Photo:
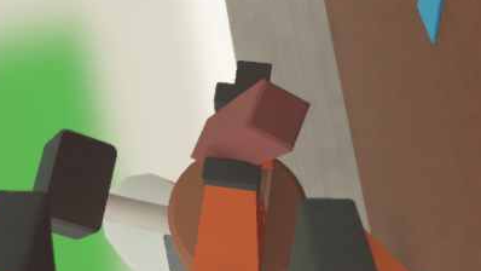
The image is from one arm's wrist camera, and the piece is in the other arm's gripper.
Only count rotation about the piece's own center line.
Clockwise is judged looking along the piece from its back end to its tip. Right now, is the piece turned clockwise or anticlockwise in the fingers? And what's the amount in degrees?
12.7° anticlockwise

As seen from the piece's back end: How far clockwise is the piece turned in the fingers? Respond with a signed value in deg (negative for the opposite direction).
-12.7
